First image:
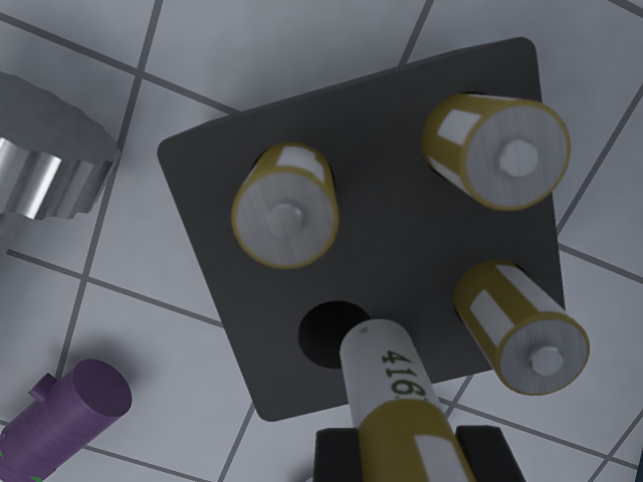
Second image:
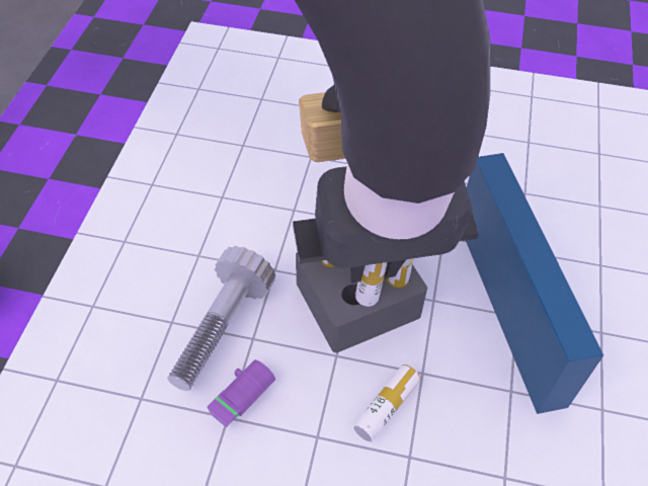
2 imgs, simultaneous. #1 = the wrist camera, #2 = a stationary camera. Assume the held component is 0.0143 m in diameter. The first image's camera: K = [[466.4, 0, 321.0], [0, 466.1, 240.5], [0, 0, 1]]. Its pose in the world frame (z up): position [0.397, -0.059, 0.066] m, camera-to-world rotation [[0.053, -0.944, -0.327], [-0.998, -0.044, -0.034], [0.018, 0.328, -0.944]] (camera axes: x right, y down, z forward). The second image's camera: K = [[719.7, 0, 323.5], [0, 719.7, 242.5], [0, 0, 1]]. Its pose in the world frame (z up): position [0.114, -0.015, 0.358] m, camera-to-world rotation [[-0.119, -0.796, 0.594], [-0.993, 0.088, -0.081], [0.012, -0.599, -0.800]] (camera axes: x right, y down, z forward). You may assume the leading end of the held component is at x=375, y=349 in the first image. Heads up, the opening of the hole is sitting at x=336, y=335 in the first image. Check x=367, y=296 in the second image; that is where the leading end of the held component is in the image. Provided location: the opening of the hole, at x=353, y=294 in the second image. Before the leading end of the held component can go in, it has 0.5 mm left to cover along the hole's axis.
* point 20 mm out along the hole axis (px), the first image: x=342, y=402
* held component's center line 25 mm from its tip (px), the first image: x=405, y=445
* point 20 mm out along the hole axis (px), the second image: x=355, y=276
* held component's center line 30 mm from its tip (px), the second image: x=372, y=268
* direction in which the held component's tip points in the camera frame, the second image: [-0.06, 0.59, 0.80]
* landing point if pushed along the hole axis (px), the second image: x=367, y=296
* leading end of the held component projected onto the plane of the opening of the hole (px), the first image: x=375, y=348

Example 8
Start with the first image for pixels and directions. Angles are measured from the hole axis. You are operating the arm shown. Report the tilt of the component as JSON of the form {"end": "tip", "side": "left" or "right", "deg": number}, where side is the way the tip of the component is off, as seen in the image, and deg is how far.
{"end": "tip", "side": "left", "deg": 3}

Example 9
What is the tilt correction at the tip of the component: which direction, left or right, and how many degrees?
Right, 3°

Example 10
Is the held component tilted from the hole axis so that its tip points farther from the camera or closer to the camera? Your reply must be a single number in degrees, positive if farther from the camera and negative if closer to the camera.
-1

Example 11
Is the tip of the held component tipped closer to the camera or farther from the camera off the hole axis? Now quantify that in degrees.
closer, 1°

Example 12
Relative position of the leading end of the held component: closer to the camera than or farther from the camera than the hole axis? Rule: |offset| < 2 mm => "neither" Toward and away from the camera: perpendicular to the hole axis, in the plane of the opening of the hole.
farther
